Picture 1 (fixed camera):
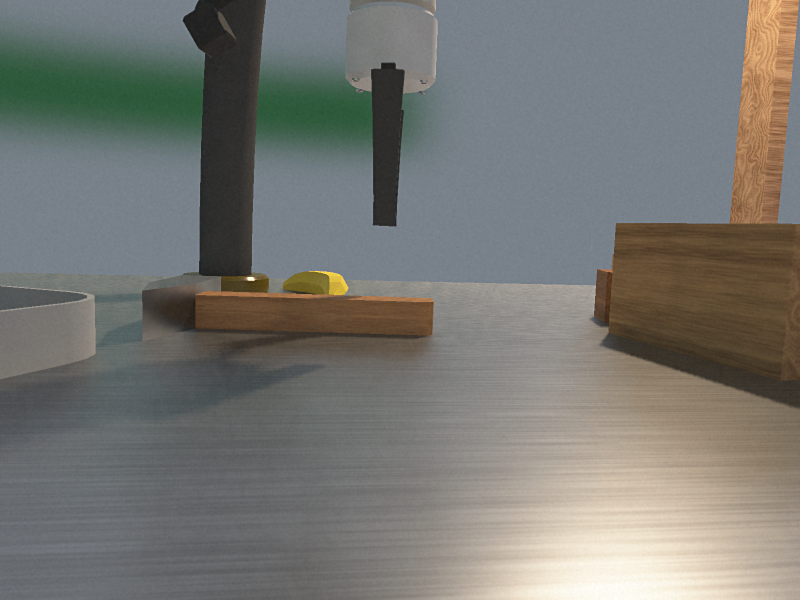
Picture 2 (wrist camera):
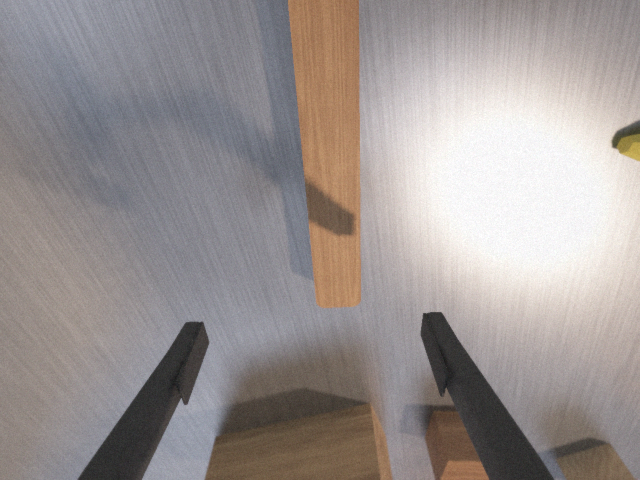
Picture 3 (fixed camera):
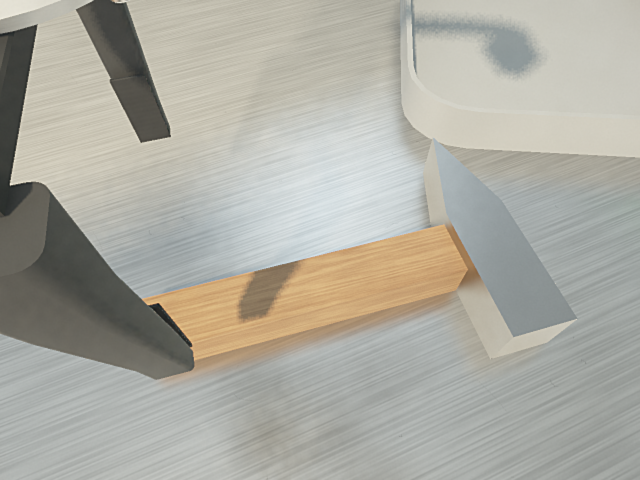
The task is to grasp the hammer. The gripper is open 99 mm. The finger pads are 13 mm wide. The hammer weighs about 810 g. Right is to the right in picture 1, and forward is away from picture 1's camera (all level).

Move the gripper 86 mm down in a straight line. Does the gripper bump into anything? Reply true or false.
true
